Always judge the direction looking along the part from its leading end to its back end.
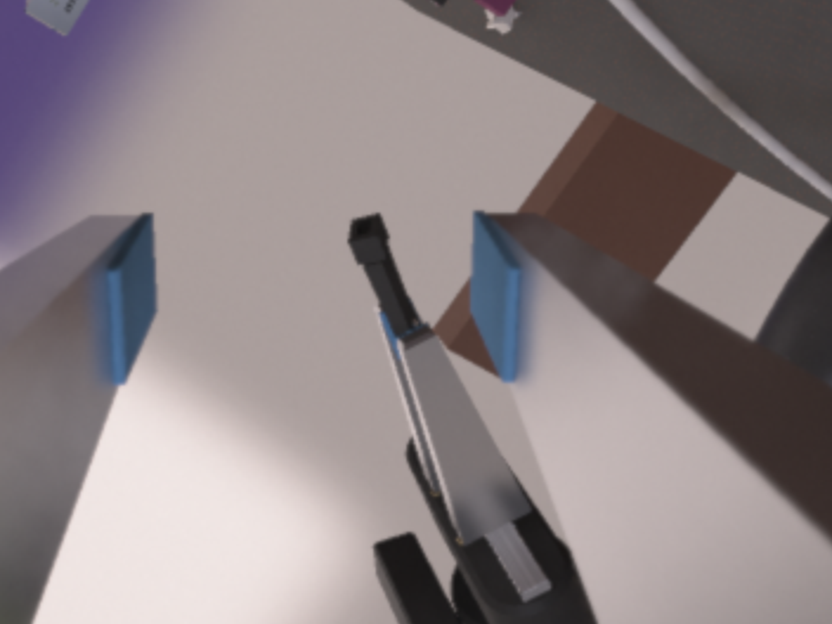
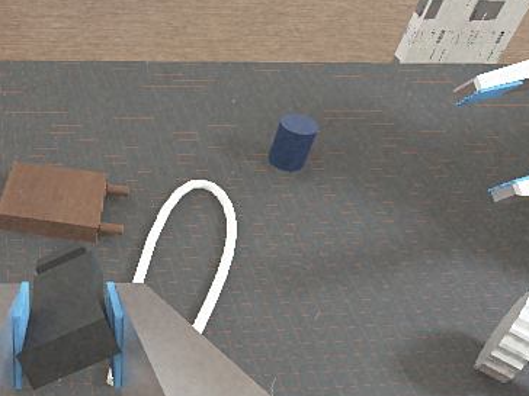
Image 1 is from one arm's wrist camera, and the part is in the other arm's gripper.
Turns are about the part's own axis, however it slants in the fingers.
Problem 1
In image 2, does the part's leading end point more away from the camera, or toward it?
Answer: Away

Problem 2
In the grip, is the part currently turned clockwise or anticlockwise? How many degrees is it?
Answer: Clockwise, 25 deg
